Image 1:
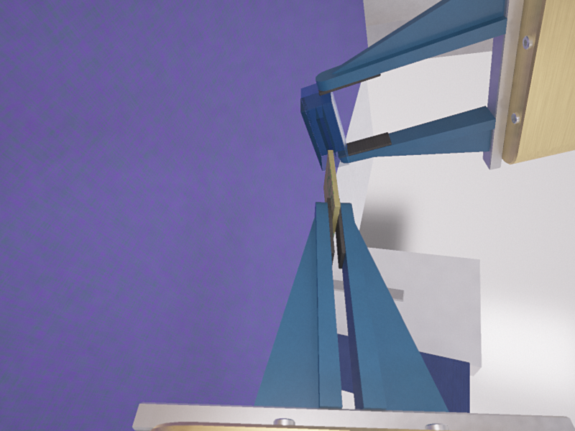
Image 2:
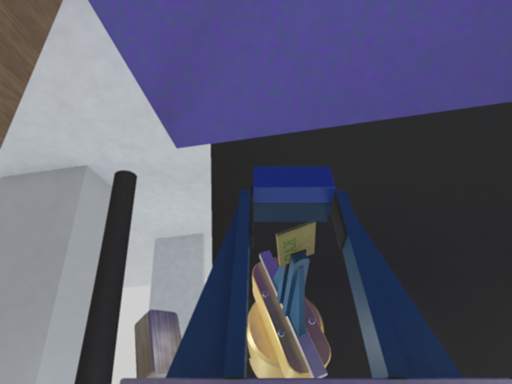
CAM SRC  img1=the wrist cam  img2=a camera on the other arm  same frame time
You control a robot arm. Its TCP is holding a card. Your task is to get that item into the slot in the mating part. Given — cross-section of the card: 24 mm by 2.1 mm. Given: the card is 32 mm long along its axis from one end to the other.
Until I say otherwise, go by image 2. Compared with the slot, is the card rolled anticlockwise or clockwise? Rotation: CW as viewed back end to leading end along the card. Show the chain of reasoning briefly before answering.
Across its leading end, its midline runs from [276, 234] to [314, 220]
Matched to the slot, that would run from [274, 229] to [317, 226]
So it's rolled about 20° clockwise
Answer: clockwise

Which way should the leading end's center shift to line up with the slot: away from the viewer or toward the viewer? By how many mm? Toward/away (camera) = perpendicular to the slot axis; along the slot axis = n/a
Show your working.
Image 2: leading end at [296, 227], slot at [289, 211]
Image 1: leading end at [327, 169], slot at [326, 140]
Let g be the gap along the axis, d the offset away from image 2's camera, and s the offset to the right in image 2
s ≈ 4.8 mm
In image 2 it looks 8.8 mm out along the axis: 0.67 g - 0.74 d + 0.02 s = 8.8
In image 1 it looks -0.7 mm across the axis (right is positive): -0.93 d + 0.37 s = -0.7
Solving: g = 15.9 mm, d = 2.7 mm
Answer: 2.7 mm toward

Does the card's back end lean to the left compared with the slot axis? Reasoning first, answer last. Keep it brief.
Leading end at [296, 227]
20 mm back along its center line: [296, 248]
If it were straight, that would be at [293, 248]
The difference has a component of 3.4 px to the right
At about 1.64 px/mm, that's 3.4 / 1.64 = 2.1 mm
Its back end leans asin(2.1 / 20) = 6° that way, so its leading end points to the left
Answer: no

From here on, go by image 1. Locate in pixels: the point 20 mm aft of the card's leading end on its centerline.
[331, 202]

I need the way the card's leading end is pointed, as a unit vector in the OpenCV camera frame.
[-0.01, -0.80, 0.61]

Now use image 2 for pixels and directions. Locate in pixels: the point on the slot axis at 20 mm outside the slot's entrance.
[286, 234]

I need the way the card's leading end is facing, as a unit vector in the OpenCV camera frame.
[-0.10, -0.71, -0.70]

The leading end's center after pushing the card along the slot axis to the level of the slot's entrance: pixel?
[298, 208]

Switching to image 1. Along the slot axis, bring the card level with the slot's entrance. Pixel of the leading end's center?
[326, 149]
